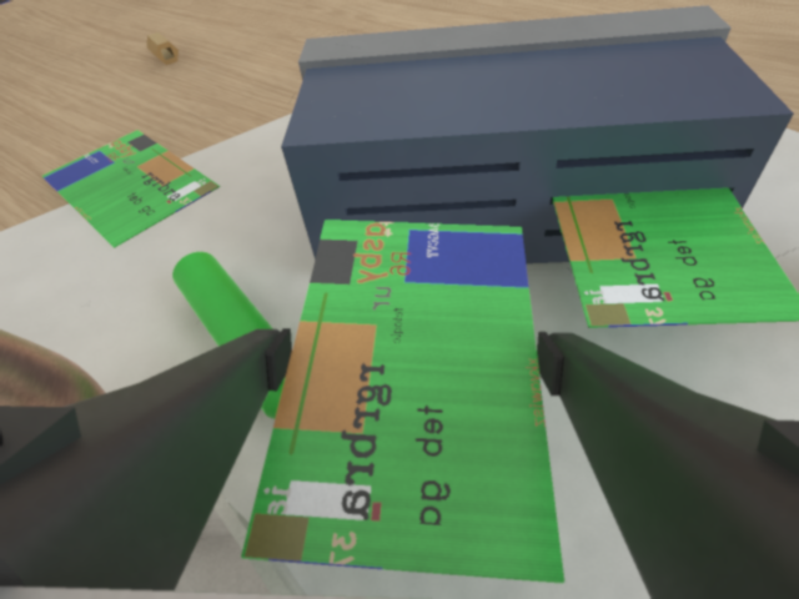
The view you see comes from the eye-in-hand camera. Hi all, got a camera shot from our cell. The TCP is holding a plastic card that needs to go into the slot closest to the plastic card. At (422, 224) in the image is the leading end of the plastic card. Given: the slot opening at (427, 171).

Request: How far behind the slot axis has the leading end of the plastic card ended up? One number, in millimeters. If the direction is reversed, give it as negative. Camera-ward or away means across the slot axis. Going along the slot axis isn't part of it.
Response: -0.1
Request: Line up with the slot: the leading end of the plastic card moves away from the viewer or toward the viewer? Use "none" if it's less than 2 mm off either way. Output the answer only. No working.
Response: none
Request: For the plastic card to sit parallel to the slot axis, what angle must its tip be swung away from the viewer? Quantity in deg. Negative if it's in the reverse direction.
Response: 1
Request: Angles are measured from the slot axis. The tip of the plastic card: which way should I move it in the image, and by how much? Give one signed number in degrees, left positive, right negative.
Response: 3°
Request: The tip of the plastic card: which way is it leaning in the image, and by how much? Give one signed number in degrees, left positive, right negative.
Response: -3°
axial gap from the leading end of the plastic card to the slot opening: 24.7 mm
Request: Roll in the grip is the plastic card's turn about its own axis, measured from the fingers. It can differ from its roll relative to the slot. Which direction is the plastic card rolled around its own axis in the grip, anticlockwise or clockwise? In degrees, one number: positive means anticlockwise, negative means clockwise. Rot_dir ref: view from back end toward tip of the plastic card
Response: 0
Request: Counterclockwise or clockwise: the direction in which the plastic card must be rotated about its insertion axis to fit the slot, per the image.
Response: counterclockwise
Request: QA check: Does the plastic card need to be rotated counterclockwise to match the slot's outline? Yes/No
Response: Yes
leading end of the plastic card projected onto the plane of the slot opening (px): (422, 171)
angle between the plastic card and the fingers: 33°
